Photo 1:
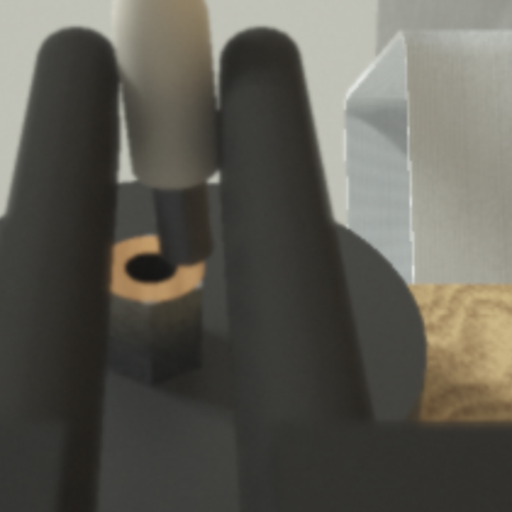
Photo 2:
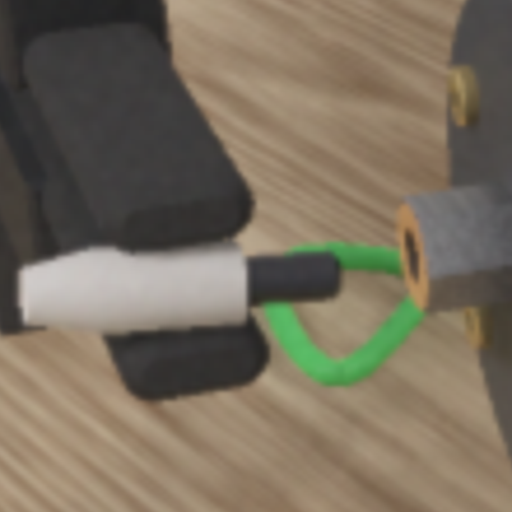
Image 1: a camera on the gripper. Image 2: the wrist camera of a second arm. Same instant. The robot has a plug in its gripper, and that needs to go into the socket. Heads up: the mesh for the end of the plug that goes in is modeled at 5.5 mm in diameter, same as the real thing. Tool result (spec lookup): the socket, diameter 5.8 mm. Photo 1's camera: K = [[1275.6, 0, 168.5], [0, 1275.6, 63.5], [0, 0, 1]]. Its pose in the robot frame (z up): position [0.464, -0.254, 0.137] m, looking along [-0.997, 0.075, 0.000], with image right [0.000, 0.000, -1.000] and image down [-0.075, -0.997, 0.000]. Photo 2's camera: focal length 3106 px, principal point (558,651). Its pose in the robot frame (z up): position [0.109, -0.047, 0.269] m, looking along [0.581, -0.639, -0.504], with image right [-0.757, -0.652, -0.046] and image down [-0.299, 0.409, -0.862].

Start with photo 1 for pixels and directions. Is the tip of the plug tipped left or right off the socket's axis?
right

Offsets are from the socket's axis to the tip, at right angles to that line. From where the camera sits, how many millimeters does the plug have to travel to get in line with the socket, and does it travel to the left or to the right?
4 mm, to the left

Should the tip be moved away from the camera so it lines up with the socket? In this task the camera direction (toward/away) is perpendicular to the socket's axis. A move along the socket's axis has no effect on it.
yes
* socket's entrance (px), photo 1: (150,268)
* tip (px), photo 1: (187,255)
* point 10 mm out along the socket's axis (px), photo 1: (150,190)
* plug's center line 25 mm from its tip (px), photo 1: (162,35)
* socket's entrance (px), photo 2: (412,256)
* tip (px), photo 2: (338,274)
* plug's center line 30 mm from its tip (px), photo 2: (62,294)
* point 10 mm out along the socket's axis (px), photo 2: (321,271)
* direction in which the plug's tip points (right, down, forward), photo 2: [0.95, -0.10, 0.28]
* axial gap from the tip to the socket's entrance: 7 mm
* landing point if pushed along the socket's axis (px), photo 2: (398,264)
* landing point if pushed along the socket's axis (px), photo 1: (186,308)

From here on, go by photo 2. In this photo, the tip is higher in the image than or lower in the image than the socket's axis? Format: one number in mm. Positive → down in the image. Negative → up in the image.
1

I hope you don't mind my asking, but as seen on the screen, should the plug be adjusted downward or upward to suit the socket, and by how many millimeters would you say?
Upward, 1 mm

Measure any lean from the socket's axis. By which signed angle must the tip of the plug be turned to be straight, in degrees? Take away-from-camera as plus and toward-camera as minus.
-2°

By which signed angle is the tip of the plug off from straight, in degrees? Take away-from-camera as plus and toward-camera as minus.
+2°
